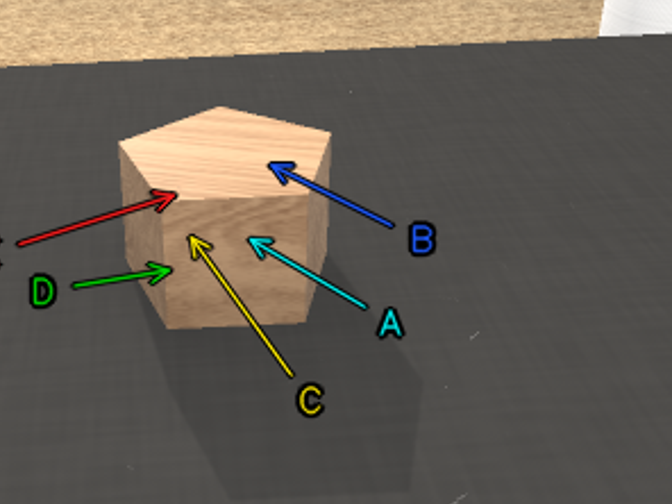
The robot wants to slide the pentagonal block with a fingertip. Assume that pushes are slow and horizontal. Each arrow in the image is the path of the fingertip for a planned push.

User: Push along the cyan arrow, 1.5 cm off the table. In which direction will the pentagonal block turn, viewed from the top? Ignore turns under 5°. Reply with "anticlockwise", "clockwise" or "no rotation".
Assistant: no rotation
